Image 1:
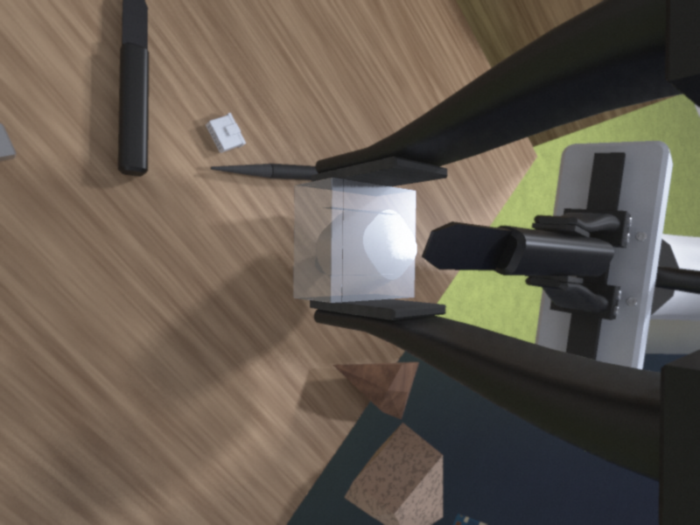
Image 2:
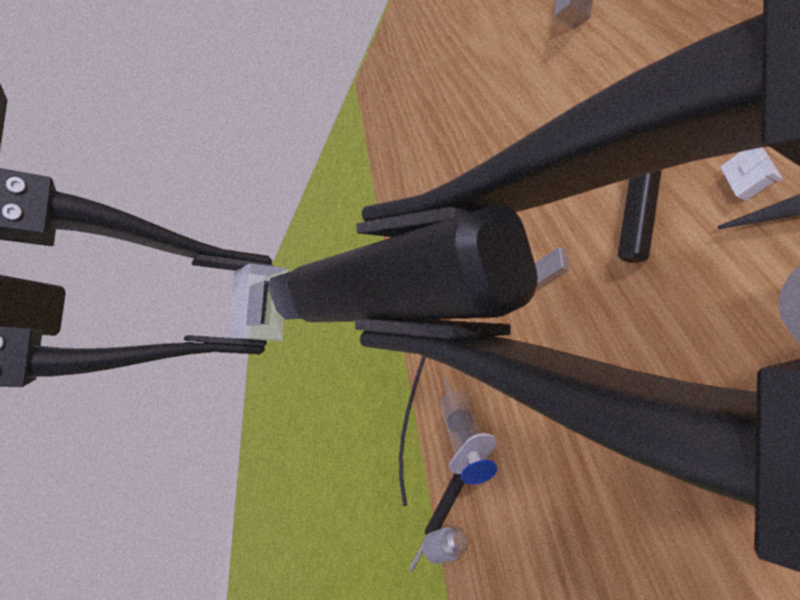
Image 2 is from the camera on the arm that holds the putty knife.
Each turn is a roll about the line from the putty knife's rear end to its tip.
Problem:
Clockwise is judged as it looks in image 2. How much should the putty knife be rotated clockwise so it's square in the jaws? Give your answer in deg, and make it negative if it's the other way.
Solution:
19.6

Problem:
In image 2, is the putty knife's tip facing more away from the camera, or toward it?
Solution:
away

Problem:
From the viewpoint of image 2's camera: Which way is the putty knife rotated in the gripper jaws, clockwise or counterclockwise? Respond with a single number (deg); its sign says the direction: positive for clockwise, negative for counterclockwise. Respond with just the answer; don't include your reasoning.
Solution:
-19.6

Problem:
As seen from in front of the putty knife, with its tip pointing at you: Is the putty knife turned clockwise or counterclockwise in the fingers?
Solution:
clockwise

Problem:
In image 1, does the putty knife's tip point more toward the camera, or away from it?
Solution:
toward

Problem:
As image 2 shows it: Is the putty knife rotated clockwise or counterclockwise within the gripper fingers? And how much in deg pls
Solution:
19.6° counterclockwise
